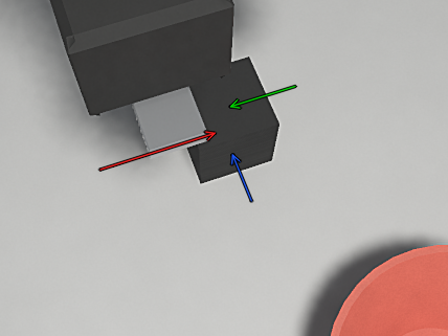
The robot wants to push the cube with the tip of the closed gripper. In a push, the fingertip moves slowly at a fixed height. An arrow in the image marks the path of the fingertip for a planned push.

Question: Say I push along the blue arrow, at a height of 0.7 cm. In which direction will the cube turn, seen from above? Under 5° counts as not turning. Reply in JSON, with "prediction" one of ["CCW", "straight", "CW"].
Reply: {"prediction": "straight"}
